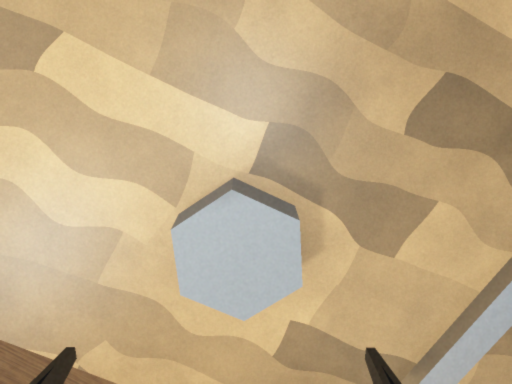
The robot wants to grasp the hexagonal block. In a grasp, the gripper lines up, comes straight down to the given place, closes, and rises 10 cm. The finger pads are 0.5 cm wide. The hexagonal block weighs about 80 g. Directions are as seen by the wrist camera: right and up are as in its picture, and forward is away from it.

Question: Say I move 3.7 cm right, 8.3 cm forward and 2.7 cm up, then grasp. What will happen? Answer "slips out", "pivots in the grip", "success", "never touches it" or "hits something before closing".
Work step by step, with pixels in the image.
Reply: Open fingertips: (206, 246) and (390, 246)
Their height above the table: 0.8 cm
Way in: a finger hits the hexagonal block at (203, 262).
Answer: hits something before closing

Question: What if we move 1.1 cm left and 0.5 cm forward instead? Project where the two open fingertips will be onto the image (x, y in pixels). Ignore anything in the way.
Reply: (52, 347) and (332, 347)

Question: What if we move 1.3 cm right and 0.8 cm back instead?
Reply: (104, 361) and (409, 362)

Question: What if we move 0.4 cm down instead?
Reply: (75, 364) and (365, 365)
